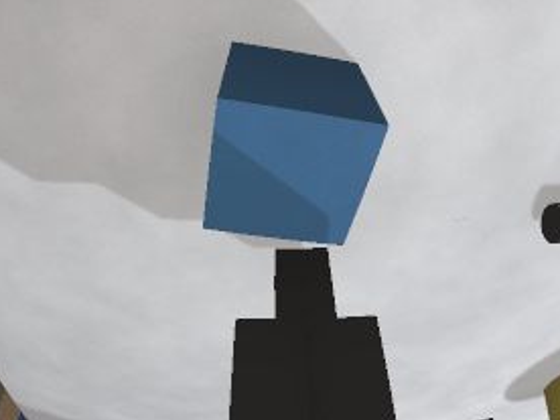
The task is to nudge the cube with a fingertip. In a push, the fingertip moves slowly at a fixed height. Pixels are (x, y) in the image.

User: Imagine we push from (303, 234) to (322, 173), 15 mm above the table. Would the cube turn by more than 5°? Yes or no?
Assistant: Yes
